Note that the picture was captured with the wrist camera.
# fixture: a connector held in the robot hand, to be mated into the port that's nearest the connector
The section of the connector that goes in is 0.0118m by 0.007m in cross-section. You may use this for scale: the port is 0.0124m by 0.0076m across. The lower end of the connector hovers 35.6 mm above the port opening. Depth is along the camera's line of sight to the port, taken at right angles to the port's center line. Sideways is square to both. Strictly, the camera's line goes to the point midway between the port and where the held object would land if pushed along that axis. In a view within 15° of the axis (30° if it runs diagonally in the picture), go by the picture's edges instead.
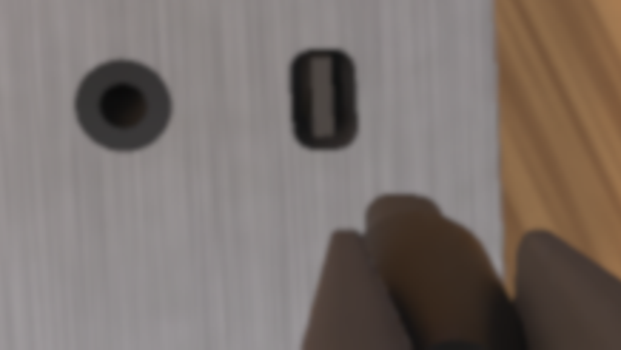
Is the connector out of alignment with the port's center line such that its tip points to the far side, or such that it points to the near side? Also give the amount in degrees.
Far side, 4 degrees
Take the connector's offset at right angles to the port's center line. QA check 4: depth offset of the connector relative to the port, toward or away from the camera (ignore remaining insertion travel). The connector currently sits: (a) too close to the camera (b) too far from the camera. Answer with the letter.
b
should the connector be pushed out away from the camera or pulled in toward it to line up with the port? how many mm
pulled in toward the camera, 0.7 mm
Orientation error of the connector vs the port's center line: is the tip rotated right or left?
Right
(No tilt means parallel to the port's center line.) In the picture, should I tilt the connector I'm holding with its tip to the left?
Yes
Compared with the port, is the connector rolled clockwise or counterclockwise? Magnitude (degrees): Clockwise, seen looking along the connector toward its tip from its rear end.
Clockwise, 1 degree
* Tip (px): (404, 254)
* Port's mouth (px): (323, 99)
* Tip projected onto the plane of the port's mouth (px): (324, 106)
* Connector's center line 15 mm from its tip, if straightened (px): (452, 342)
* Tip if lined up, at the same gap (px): (404, 246)
